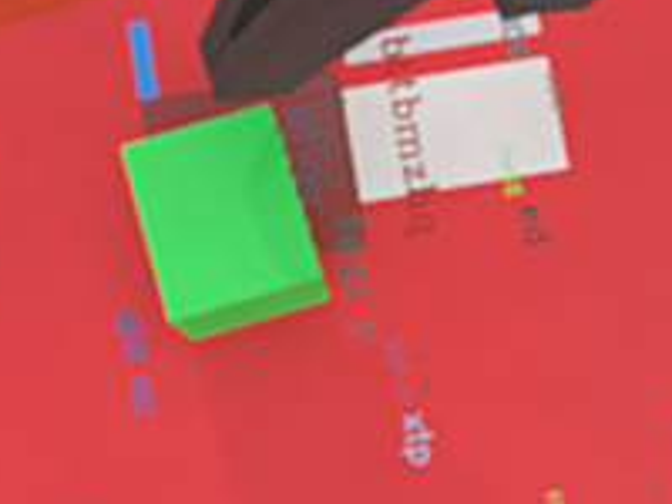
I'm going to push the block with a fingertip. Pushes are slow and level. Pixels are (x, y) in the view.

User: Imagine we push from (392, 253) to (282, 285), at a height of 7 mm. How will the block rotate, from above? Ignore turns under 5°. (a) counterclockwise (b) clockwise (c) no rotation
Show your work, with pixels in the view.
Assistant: In the view, it goes mostly left.
The center of mass is at (229, 226). Projected to the push's height, it's at (235, 233).
The push's line passes below the center of mass.
Pushing left, below the center of mass, turns it clockwise.
Answer: b
